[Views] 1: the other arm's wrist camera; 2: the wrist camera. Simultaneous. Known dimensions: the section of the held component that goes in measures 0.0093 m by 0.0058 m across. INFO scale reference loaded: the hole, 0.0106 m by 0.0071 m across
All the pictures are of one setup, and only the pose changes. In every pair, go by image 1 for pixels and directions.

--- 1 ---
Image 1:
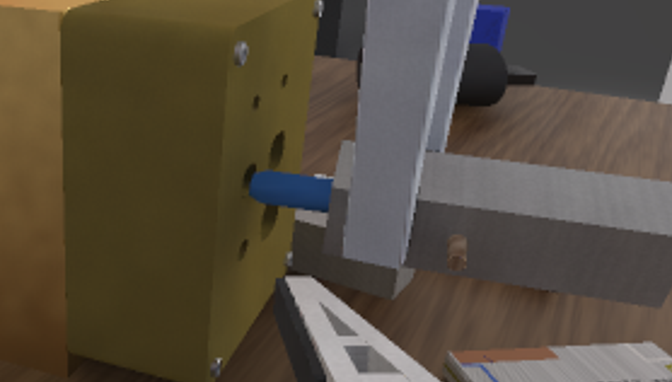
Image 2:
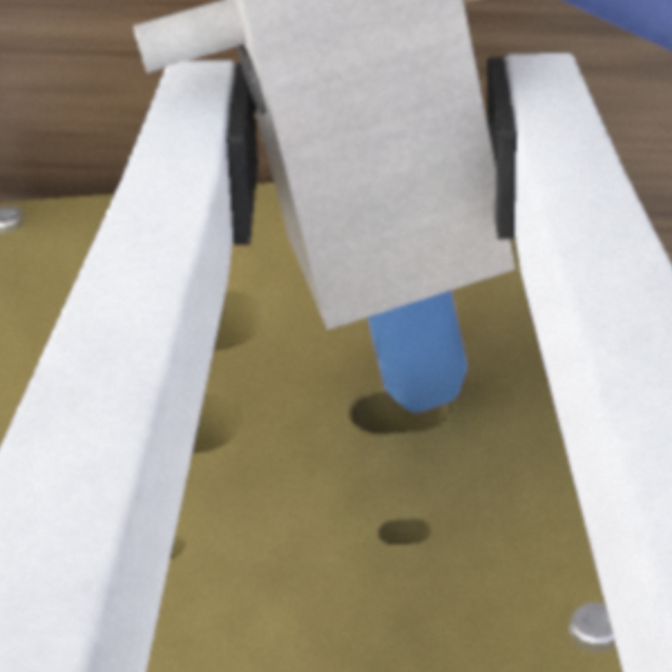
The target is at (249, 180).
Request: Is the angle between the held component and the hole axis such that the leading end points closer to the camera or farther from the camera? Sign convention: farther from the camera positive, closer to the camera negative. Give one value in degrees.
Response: -7

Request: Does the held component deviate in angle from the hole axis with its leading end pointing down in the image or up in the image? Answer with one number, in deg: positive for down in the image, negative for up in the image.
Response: +2

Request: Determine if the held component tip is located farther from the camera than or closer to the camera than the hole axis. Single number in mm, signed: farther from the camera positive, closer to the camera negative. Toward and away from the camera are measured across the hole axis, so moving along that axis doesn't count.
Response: -3.3

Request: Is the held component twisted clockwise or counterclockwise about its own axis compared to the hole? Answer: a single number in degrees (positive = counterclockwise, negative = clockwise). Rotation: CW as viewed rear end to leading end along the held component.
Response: +14

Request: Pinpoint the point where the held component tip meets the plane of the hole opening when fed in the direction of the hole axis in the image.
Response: (244, 183)

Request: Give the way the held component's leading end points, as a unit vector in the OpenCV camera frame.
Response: [-0.96, -0.17, 0.23]

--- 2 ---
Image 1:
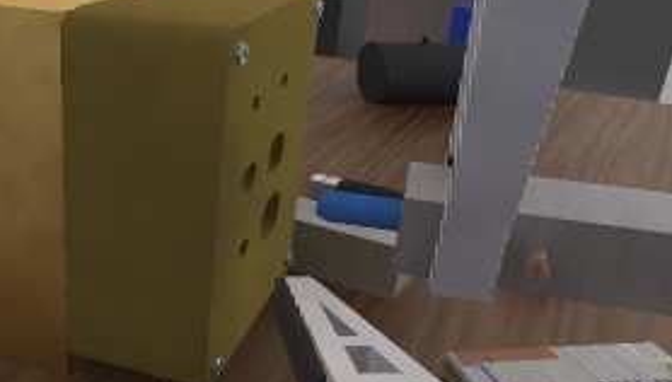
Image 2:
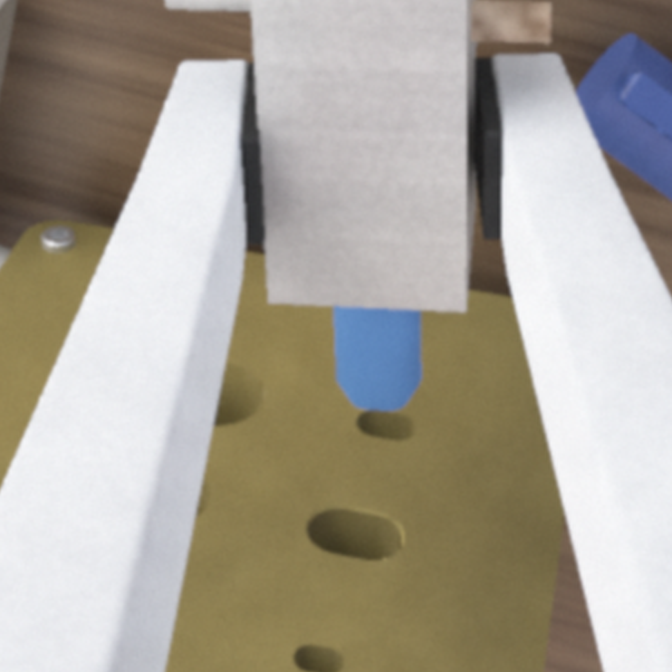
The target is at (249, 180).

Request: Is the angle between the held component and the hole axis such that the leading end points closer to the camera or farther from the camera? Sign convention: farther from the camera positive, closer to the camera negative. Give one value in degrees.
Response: -5

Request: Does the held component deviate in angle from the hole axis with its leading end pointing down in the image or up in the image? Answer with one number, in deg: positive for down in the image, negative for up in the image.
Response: +2

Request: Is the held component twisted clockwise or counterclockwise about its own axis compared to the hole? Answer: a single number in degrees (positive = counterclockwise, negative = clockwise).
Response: +5

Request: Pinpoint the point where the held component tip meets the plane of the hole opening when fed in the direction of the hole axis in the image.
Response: (246, 191)

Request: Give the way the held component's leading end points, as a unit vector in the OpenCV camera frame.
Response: [-0.95, -0.17, 0.27]

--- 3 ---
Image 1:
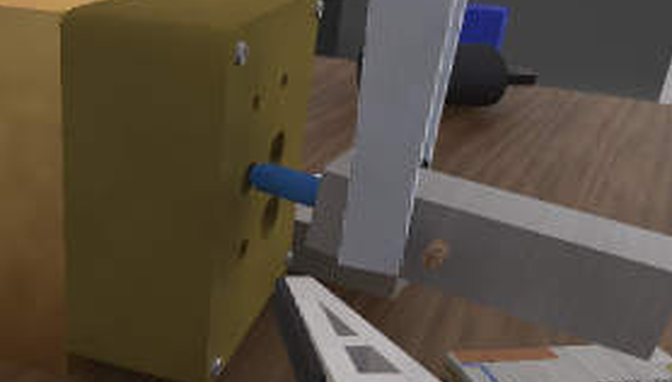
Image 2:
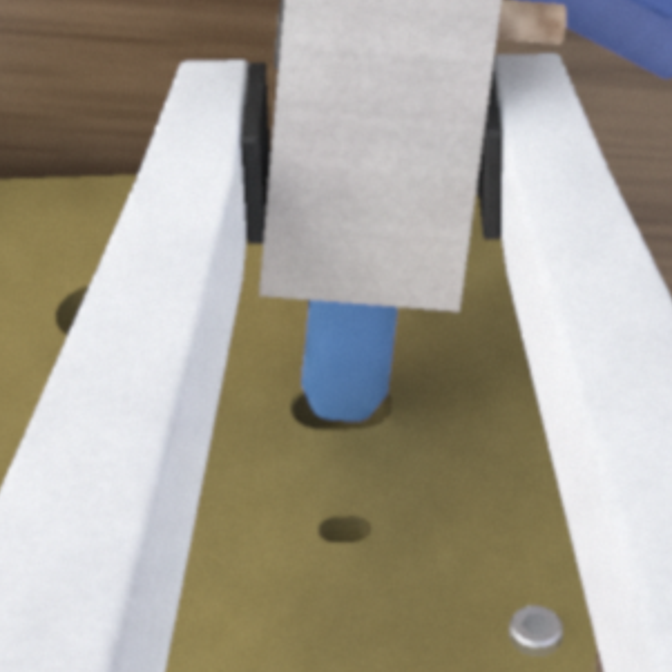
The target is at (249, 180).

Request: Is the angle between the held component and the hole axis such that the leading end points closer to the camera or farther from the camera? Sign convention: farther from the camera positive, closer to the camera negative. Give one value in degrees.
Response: +5

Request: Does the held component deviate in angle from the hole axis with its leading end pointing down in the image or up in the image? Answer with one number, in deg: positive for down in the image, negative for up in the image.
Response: -7

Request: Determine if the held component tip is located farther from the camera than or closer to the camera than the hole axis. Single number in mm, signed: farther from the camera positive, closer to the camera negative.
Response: -0.7

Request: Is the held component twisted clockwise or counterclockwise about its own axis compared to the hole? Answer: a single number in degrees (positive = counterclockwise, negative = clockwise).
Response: -1

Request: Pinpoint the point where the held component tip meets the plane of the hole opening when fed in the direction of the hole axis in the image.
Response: (249, 172)

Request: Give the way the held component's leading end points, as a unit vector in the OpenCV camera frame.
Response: [-0.86, -0.33, 0.40]

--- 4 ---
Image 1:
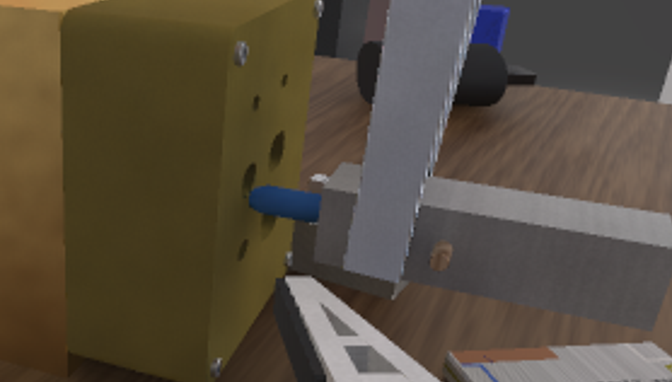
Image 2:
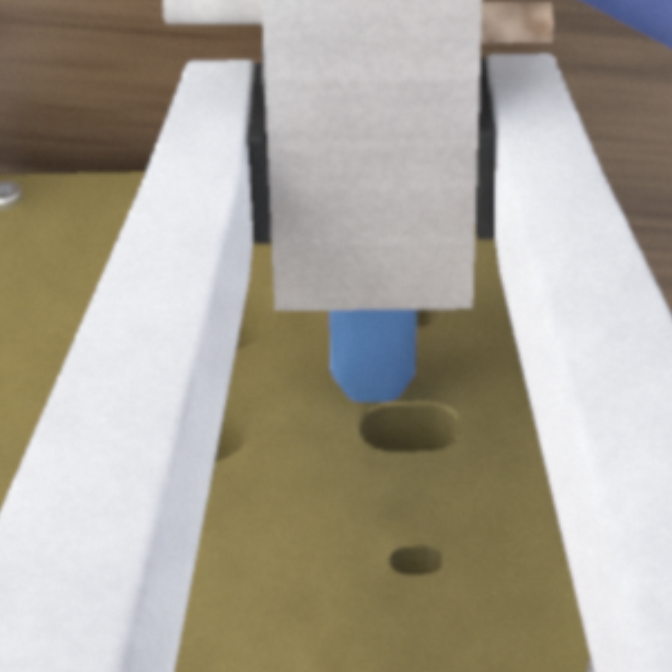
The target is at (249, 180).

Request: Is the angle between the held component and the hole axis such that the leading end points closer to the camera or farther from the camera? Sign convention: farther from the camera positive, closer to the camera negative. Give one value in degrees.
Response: +1

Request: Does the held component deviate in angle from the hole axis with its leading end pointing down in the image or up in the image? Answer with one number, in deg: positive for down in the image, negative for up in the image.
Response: 0

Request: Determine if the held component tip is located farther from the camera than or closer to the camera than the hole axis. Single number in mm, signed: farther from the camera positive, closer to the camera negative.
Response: +5.6

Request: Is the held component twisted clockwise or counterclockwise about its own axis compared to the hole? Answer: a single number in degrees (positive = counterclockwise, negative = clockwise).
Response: 0

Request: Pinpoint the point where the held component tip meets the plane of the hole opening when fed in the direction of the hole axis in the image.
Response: (251, 196)

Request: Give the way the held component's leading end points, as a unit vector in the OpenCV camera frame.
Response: [-0.91, -0.21, 0.35]

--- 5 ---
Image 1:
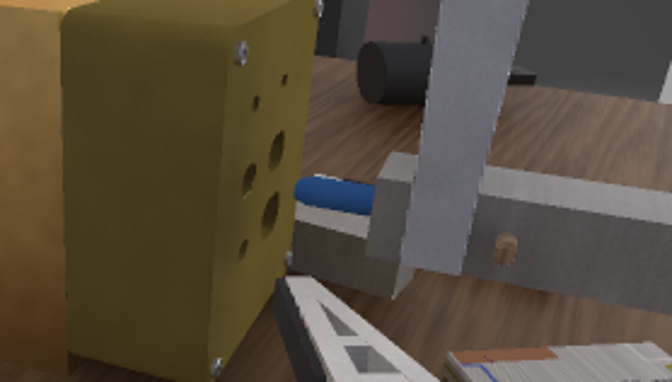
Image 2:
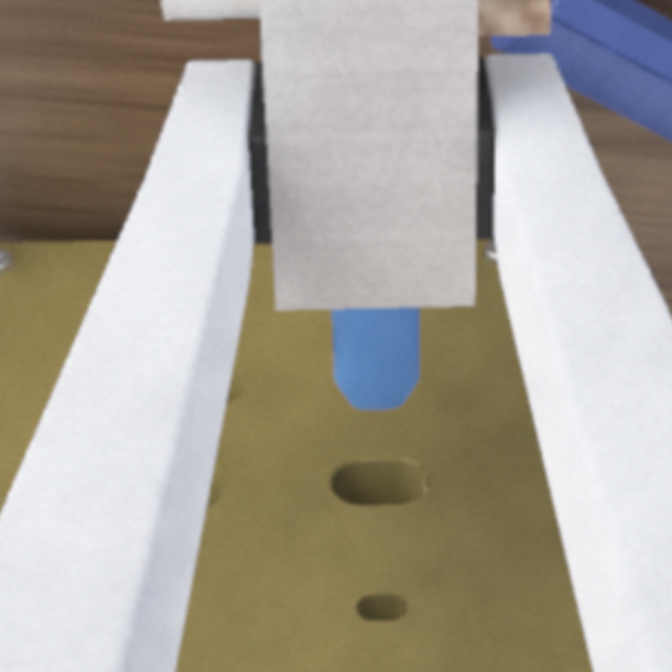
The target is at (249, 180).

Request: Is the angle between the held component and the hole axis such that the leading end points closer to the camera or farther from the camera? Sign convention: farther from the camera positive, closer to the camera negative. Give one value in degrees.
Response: 0

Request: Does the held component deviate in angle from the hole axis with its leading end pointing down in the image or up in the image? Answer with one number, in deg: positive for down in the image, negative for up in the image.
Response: 0

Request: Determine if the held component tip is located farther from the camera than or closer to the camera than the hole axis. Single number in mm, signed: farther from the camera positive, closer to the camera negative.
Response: 0.0

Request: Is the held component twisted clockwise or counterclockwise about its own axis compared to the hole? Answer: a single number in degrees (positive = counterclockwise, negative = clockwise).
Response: 0

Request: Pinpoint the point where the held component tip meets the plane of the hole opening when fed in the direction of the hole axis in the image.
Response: (249, 180)

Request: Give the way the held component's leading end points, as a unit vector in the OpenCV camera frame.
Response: [-0.92, -0.21, 0.34]
